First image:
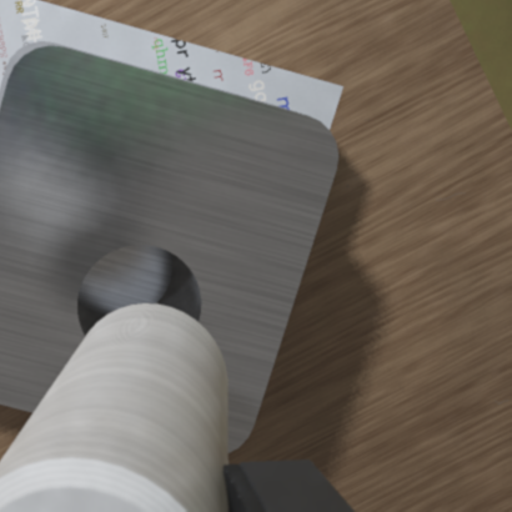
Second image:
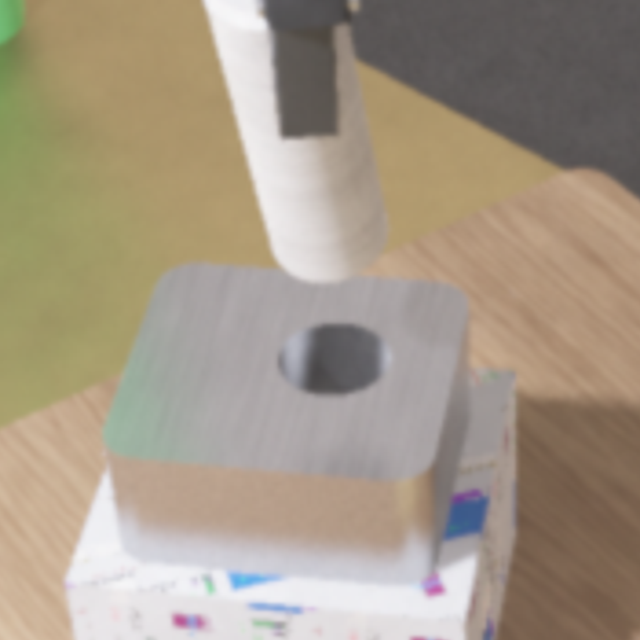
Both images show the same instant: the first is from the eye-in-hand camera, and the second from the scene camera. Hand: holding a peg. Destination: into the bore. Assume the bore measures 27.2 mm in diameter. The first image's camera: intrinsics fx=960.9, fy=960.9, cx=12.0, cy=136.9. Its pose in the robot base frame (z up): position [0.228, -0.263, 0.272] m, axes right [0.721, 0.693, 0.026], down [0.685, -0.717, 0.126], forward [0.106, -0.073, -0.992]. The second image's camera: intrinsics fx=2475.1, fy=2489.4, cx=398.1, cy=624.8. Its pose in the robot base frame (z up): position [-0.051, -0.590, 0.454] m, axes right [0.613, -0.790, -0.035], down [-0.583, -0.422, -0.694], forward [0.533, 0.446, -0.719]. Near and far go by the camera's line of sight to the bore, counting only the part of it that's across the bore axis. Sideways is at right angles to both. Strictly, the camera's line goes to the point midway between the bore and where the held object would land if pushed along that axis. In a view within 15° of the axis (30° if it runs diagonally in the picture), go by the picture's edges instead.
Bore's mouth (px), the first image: (139, 305)
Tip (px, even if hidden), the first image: (150, 376)
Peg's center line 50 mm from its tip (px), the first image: (120, 474)
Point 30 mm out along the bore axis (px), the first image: (164, 354)
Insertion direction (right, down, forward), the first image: [-0.03, -0.13, 0.99]
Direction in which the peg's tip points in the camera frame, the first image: [0.22, -0.01, 0.98]
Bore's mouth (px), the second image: (334, 358)
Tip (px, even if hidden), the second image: (331, 240)
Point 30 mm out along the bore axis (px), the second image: (327, 258)
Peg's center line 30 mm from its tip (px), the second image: (311, 154)
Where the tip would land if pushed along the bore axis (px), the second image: (340, 369)
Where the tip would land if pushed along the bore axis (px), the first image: (121, 311)
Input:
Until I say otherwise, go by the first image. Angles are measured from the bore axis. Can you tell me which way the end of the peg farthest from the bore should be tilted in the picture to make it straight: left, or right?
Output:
Right
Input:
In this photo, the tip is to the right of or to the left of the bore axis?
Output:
Left
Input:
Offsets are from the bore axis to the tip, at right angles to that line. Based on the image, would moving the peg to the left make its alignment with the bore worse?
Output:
Yes
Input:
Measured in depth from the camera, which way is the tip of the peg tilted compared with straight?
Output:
Away from the camera
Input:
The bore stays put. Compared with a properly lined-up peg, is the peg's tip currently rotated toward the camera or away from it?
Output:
The tip is rotated 12° away from the camera.
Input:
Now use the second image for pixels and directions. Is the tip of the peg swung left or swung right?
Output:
It's swung right.
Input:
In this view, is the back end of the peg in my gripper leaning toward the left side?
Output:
Yes
